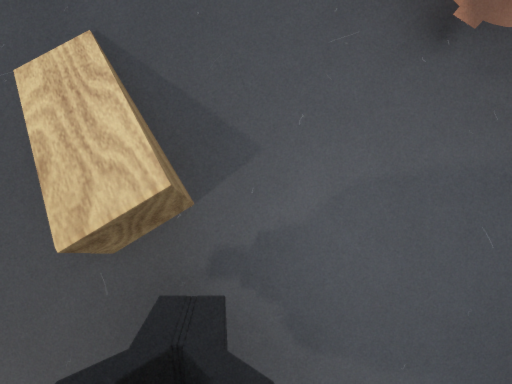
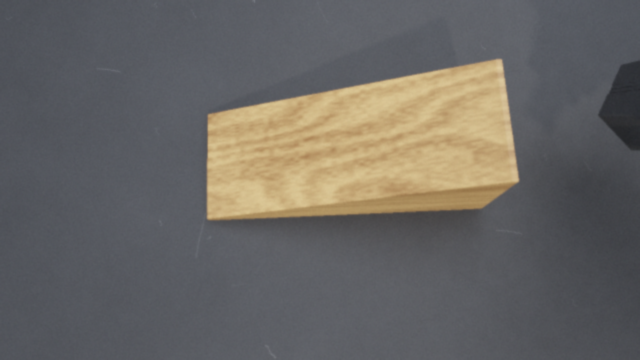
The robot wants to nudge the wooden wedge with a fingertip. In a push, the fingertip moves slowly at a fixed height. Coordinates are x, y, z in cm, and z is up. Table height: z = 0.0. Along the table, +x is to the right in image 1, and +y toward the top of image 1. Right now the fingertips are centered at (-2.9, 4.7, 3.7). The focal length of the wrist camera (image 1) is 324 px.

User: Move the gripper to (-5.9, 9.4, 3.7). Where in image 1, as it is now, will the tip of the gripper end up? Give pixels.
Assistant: (117, 188)

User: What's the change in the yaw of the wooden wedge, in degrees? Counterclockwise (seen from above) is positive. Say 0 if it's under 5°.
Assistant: 0

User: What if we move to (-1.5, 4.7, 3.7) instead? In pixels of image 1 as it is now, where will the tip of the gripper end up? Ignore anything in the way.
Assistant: (235, 322)

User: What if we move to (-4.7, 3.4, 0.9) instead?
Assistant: (161, 342)

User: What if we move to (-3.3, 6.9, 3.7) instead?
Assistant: (185, 257)

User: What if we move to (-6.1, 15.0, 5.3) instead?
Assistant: (104, 22)

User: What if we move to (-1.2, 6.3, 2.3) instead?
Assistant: (244, 272)
